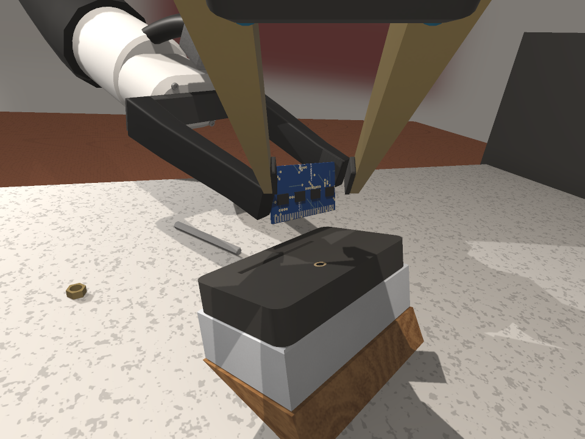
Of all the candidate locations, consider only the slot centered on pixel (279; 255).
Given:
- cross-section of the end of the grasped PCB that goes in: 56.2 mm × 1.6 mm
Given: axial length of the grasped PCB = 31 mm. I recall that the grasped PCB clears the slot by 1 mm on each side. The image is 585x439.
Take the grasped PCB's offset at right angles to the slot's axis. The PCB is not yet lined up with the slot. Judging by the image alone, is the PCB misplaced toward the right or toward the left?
Toward the right
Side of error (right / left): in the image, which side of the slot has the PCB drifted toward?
Right
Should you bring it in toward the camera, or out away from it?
In toward the camera
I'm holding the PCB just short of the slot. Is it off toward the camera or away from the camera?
It's off away from the camera.
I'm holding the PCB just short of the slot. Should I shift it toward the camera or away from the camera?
I should shift it toward the camera.
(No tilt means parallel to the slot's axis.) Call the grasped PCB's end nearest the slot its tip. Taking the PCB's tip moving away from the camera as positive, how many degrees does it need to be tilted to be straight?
3°
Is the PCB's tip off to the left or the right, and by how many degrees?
The left, 4°
